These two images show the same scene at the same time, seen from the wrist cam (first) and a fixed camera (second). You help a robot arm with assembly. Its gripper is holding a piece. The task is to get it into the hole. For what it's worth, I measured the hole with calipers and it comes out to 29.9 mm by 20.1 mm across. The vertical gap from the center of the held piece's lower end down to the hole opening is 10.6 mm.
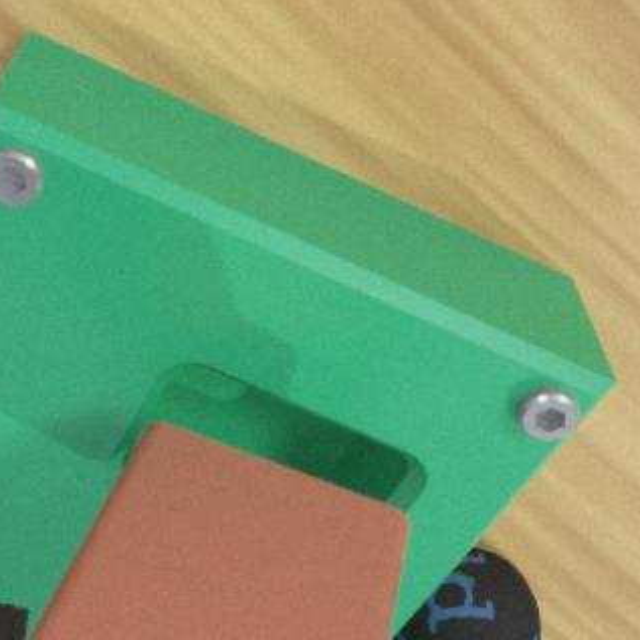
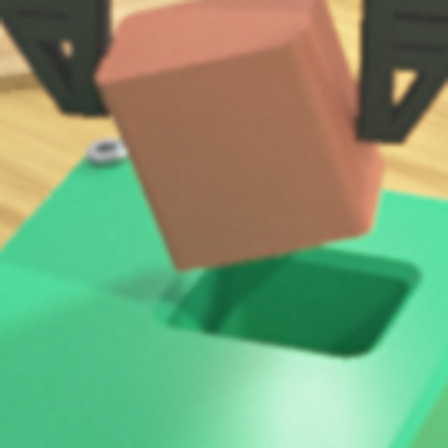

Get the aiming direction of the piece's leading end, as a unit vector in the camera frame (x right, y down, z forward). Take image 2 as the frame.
[0.26, 0.85, 0.46]
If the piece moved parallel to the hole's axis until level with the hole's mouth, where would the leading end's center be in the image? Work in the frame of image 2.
x=287, y=279
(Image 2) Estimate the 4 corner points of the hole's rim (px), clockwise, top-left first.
x=221, y=236, x=415, y=270, x=361, y=354, x=158, y=317
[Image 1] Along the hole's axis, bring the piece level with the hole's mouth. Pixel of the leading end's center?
x=261, y=457
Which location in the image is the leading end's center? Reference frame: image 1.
x=259, y=527
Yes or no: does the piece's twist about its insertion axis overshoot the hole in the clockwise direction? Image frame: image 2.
No
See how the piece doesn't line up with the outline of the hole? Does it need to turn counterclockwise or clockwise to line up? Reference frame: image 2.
clockwise
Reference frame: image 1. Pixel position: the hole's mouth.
x=261, y=478
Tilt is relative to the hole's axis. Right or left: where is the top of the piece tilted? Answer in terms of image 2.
left
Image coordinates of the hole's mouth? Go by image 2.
x=288, y=293
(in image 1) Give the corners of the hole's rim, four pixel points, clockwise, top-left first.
x=181, y=368, x=420, y=471, x=334, y=579, x=111, y=485
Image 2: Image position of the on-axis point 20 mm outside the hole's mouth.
x=276, y=171
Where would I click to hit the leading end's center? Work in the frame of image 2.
x=280, y=216
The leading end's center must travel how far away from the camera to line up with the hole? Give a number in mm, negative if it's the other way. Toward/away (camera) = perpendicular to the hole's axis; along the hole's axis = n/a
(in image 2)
-3.2
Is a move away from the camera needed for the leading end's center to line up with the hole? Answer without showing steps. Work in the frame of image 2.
No
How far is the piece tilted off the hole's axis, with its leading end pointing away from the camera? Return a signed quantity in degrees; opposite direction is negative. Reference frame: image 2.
-3
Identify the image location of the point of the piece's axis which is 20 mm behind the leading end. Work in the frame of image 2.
x=234, y=94
